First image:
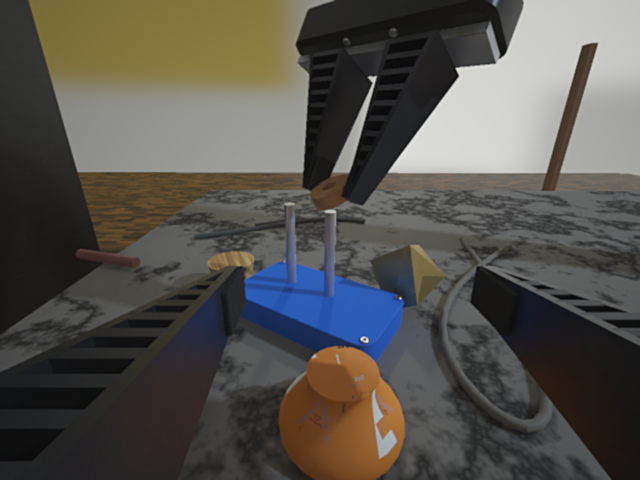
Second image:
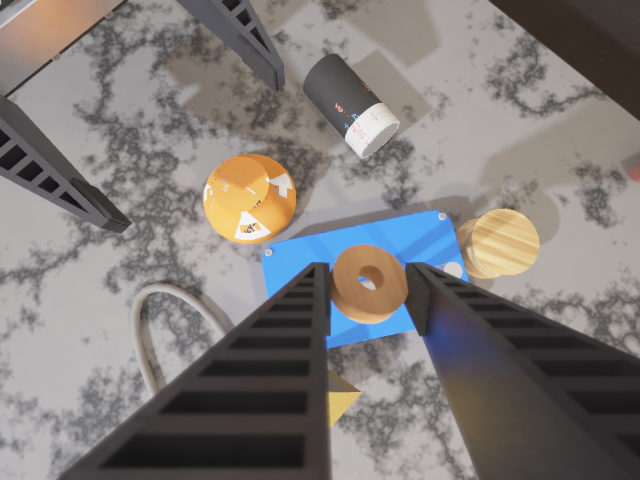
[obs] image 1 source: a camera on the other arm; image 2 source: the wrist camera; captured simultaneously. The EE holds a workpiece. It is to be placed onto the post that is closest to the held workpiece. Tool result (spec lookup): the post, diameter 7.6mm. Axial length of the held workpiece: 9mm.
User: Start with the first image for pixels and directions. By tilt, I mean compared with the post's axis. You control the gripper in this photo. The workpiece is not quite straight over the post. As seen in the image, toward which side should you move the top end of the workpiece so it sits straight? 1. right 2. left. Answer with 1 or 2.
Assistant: 1
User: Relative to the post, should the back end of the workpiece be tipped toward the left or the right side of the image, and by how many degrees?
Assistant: Toward the right side, 25 degrees
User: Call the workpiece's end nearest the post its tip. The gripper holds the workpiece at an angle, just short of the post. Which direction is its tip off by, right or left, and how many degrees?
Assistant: Right, 25 degrees
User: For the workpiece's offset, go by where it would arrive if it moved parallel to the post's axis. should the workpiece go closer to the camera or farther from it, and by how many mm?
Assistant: farther from the camera, 2.5 mm
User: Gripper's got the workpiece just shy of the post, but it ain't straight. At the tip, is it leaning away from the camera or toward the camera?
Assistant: Away
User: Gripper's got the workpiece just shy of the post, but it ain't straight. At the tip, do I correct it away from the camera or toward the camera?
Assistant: Toward
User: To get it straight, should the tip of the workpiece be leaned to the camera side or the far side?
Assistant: Lean it 11° to the camera side.
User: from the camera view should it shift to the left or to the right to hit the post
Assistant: to the left
